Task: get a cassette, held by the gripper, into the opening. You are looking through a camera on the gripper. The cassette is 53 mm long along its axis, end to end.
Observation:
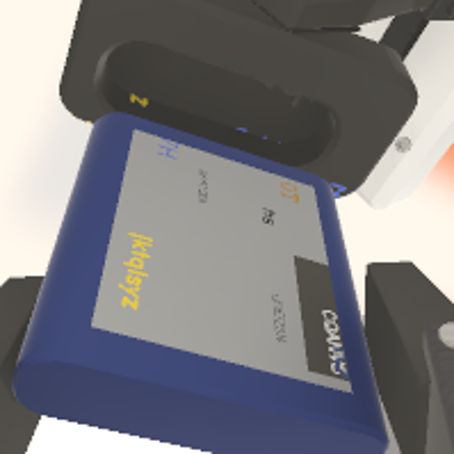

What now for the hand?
It's lined up and straight, so push it straight in.
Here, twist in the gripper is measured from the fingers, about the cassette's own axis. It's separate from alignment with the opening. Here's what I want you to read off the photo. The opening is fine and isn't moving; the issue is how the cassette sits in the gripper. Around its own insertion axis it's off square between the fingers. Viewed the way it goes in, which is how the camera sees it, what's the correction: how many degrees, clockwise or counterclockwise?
25 degrees counterclockwise
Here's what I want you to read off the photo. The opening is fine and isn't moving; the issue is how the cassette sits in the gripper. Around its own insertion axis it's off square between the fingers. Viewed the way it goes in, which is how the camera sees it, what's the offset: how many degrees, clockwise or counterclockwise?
25 degrees clockwise
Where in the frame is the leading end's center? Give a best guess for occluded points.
(213, 171)
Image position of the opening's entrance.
(219, 111)
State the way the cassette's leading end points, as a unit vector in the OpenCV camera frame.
[0.04, -0.62, 0.79]
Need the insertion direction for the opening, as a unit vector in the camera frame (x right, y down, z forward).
[0.04, -0.62, 0.78]
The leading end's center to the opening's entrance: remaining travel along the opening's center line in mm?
21.5 mm
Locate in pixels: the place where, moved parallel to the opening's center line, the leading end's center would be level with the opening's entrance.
(214, 113)
